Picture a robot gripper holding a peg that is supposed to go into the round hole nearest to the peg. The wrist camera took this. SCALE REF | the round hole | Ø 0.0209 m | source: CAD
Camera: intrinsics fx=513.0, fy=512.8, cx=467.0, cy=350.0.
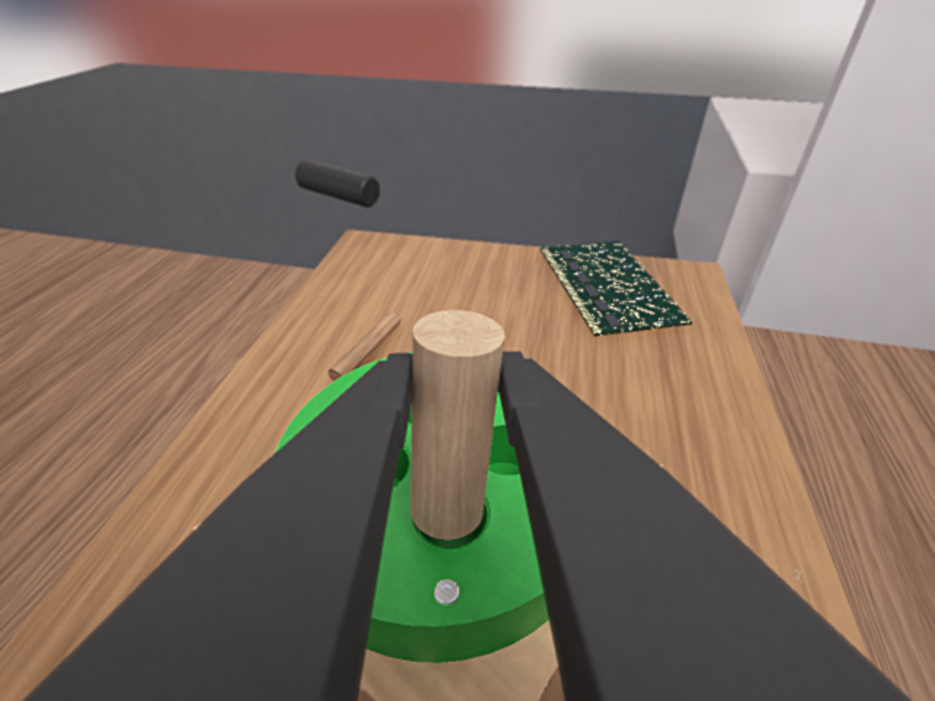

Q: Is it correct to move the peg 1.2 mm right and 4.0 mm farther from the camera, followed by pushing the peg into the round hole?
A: Not yet. Tilt the peg's back end 4° left and 7° closer to the camera, pivoting on its tip. Then make that move, and guide it straight in.

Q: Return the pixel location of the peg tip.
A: (446, 509)

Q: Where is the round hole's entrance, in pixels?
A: (451, 512)

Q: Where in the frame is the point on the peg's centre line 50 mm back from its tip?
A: (457, 356)

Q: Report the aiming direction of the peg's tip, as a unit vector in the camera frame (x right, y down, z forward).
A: [-0.07, 0.85, 0.53]

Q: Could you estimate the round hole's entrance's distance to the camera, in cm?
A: 15.6 cm

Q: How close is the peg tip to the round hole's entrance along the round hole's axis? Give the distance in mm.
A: 7.6 mm

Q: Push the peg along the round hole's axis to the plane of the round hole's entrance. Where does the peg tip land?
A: (447, 524)

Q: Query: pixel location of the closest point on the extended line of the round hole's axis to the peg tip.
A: (450, 496)

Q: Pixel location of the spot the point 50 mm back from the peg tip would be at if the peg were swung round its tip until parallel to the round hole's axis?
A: (441, 373)

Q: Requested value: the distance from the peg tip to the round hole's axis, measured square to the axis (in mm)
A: 4.1 mm
